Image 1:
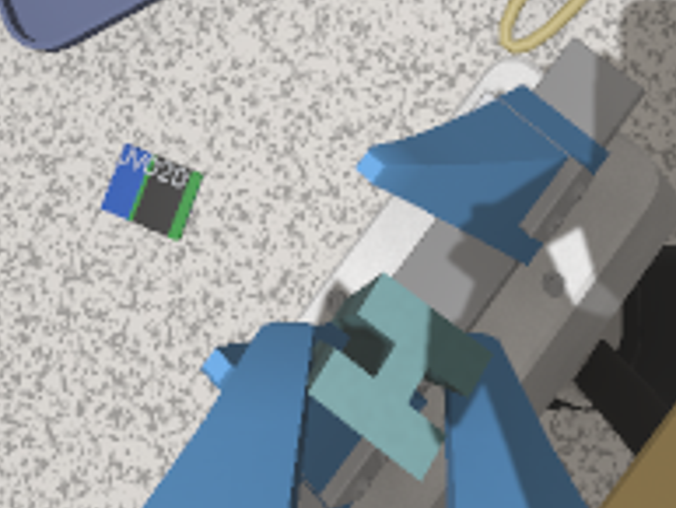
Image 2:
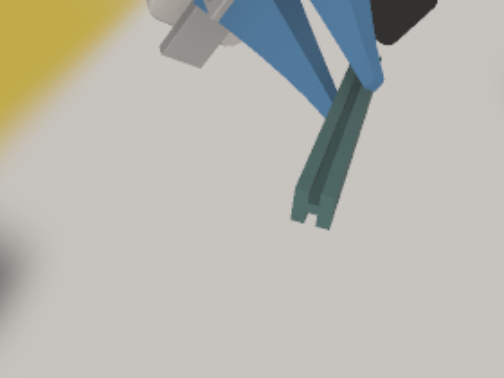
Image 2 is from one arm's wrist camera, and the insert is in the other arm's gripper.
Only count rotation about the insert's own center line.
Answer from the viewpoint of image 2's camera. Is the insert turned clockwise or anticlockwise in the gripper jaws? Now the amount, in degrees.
anticlockwise, 31°

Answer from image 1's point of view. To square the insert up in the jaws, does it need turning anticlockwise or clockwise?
anticlockwise

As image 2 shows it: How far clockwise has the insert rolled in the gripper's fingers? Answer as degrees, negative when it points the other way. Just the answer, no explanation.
-31
